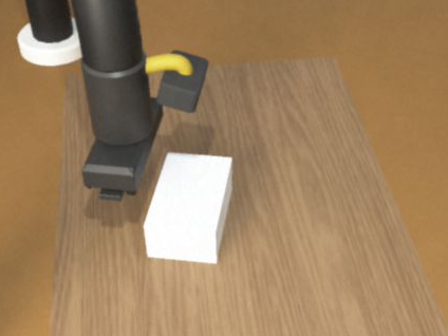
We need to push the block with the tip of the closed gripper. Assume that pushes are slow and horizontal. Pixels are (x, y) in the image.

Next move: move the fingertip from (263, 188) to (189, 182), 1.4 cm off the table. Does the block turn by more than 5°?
Yes.
